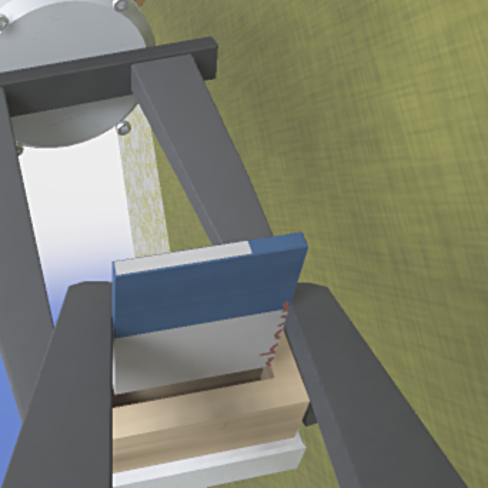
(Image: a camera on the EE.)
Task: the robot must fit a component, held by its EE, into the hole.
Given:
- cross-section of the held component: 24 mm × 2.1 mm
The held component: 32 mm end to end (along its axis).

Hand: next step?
It's lined up and straight, so slide it straight in.

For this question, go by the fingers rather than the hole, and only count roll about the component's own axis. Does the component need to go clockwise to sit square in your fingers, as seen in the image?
Yes

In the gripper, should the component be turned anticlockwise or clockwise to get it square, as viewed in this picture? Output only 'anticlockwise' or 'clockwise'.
clockwise

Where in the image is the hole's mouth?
(191, 380)

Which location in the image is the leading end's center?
(192, 373)

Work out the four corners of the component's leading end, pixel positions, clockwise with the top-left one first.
(112, 380), (266, 352), (271, 366), (114, 395)

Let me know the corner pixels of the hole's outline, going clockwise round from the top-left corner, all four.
(108, 383), (267, 354), (275, 377), (112, 408)

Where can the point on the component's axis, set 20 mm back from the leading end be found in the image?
(203, 304)

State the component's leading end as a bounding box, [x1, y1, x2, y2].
[112, 352, 271, 395]

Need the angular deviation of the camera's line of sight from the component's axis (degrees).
24

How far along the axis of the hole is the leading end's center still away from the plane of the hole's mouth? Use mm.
2.9 mm

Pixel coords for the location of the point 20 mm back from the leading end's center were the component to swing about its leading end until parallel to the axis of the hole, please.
(203, 304)
